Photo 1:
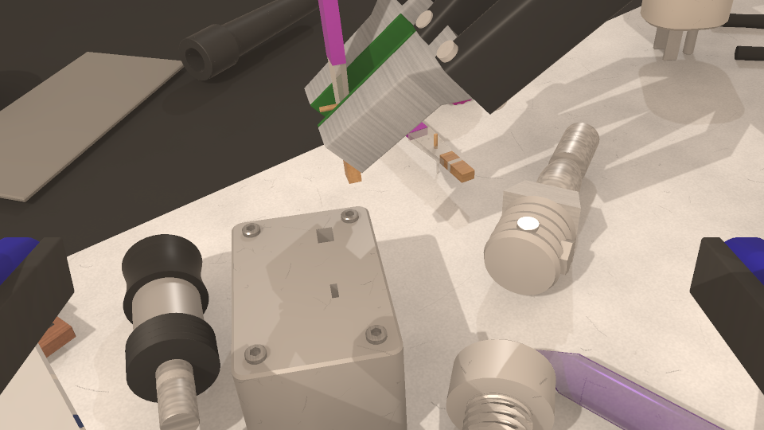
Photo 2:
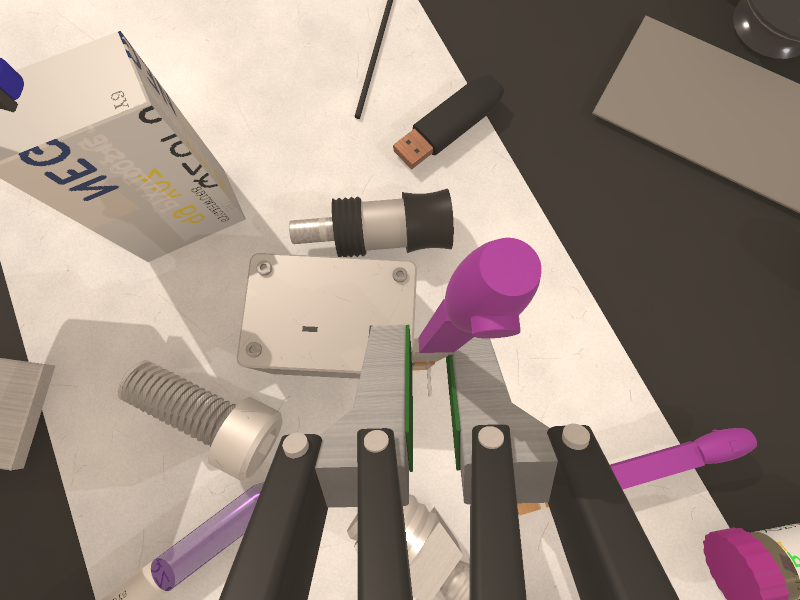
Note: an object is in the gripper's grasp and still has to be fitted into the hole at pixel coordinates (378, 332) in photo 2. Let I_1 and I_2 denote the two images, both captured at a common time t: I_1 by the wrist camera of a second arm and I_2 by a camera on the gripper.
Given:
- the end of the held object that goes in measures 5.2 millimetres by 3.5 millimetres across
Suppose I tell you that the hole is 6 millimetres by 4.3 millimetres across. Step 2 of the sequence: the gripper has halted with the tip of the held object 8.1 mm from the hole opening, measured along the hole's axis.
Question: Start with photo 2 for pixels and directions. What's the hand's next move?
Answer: Tilt the object's back end 4° left and 2° down in the image, pivoting on its tip. Twist it 5° clockwise, as seen from its back end. Shift the object 12.1 mm left and 10.6 mm up in the image. Then guide it straight in.
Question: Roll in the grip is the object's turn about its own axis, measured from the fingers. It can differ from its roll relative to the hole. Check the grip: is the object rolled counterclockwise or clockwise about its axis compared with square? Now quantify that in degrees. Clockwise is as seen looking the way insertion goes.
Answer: 0°
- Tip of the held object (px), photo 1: [353, 178]
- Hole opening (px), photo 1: [325, 235]
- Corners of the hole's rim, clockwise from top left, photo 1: [315, 229], [331, 227], [334, 240], [318, 243]
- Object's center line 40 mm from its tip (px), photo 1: [332, 36]
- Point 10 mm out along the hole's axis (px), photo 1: [321, 204]
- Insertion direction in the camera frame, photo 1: [0.05, 0.79, 0.61]
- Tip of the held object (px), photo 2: [417, 364]
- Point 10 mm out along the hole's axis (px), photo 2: [376, 327]
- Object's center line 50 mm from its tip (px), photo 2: [449, 330]
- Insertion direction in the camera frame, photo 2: [0.00, 0.23, 0.97]
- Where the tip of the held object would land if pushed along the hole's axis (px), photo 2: [416, 366]
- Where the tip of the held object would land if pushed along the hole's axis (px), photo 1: [355, 202]
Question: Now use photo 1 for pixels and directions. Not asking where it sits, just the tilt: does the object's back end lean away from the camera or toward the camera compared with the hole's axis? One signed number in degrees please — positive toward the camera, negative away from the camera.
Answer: -4
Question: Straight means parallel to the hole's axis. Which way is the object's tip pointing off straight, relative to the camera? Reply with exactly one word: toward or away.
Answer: toward
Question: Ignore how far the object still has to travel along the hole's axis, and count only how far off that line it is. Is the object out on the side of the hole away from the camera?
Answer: Yes
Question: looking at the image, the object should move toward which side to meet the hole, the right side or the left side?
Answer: the left side
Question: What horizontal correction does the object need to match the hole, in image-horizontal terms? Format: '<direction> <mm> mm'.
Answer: left 9.2 mm
